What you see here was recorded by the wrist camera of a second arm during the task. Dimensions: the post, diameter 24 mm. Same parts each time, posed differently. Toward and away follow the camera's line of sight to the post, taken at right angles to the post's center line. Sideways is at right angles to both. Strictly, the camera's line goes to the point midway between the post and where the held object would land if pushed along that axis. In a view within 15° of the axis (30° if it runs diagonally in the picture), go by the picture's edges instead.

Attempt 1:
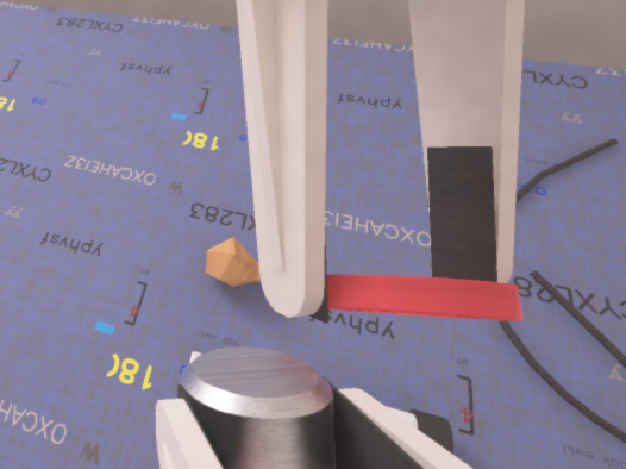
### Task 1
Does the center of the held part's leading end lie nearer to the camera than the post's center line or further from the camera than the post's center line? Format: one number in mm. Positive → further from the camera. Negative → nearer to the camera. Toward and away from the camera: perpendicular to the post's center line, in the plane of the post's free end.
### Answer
20.9
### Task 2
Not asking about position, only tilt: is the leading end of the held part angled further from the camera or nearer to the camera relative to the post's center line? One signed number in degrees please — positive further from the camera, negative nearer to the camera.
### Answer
-17
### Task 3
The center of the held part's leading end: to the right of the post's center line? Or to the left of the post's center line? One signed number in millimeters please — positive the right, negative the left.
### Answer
23.1
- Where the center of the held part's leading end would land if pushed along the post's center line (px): [396, 342]

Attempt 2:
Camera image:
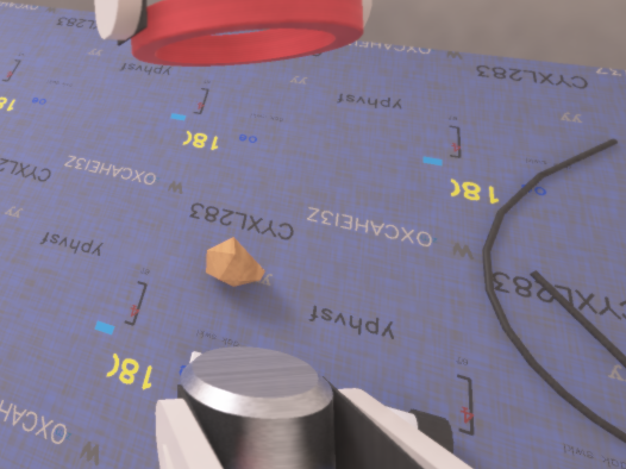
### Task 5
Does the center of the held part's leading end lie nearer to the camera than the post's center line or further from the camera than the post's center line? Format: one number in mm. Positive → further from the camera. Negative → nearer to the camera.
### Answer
0.0
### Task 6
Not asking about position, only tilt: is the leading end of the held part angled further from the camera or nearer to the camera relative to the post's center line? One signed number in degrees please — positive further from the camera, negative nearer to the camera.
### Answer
0
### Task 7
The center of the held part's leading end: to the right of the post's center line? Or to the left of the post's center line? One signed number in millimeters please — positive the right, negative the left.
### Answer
0.0
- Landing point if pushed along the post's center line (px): [252, 369]

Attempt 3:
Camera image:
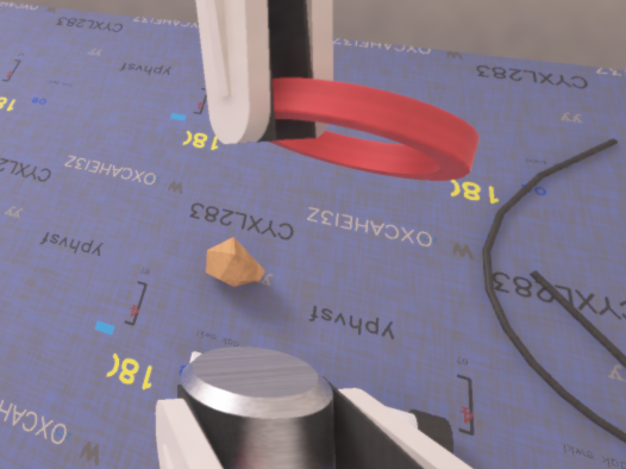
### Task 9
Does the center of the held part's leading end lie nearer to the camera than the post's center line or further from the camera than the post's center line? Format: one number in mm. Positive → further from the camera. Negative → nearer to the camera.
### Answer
10.5
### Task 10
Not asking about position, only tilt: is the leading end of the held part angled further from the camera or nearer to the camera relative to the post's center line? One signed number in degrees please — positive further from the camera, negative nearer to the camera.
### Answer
-12
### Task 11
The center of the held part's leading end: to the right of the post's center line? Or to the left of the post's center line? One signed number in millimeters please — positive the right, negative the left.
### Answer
15.6
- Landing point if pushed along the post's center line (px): [351, 356]

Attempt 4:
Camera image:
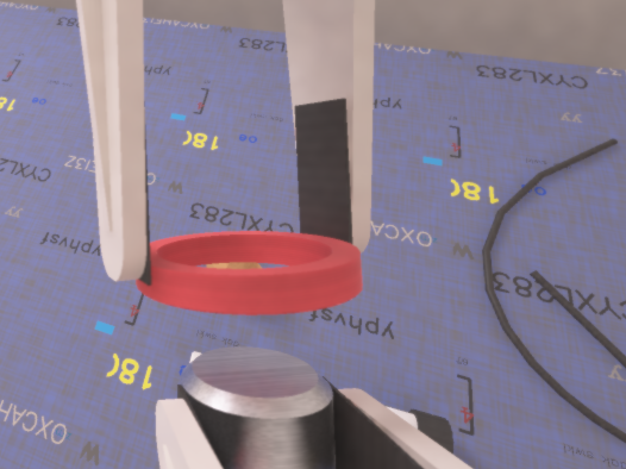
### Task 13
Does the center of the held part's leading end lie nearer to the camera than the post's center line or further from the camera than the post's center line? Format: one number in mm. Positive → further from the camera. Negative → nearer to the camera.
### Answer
2.2
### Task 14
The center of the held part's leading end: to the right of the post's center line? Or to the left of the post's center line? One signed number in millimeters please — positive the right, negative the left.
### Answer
-1.1
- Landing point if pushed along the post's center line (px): [245, 363]

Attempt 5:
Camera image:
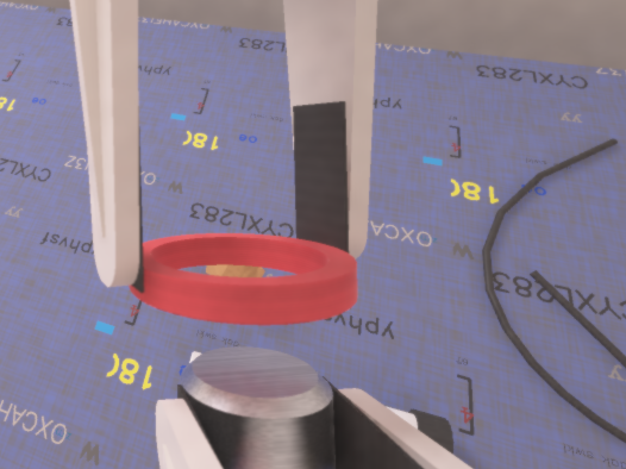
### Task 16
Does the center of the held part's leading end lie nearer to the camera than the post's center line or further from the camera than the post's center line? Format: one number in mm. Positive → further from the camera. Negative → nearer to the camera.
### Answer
0.9
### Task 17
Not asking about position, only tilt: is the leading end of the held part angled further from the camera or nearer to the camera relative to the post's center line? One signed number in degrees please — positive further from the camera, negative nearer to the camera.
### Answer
2
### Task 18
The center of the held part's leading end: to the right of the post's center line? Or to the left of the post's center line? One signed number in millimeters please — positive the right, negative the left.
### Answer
-2.2
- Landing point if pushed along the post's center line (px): [239, 366]

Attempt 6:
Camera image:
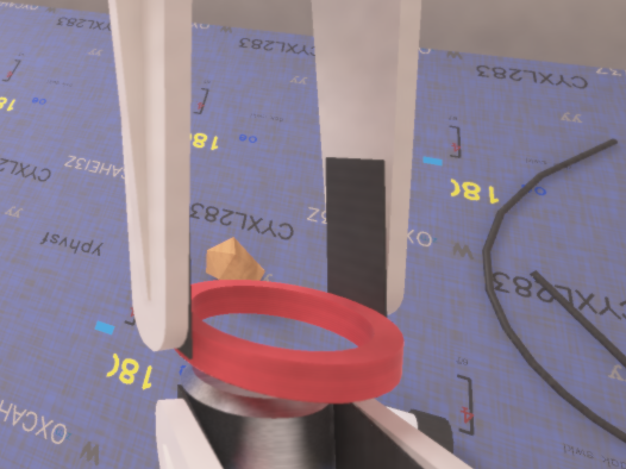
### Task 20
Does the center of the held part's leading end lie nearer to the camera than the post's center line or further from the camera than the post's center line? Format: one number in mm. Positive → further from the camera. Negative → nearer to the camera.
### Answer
2.8
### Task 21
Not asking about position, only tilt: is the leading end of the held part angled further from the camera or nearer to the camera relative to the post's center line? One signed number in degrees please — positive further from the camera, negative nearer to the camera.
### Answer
2
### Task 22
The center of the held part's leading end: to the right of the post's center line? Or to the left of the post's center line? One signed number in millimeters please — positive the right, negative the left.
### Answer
3.8
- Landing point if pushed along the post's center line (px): [276, 364]

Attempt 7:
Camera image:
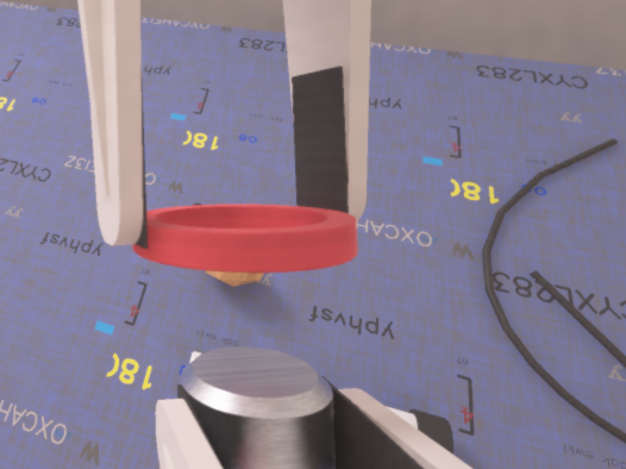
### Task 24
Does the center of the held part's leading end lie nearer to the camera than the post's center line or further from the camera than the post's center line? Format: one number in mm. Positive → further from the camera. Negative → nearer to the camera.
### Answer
2.4
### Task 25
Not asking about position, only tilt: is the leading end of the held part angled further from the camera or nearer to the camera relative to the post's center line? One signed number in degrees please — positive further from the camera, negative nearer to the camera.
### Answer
0
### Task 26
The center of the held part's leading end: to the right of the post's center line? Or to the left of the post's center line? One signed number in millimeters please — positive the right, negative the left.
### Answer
-1.6
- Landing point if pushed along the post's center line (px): [242, 362]
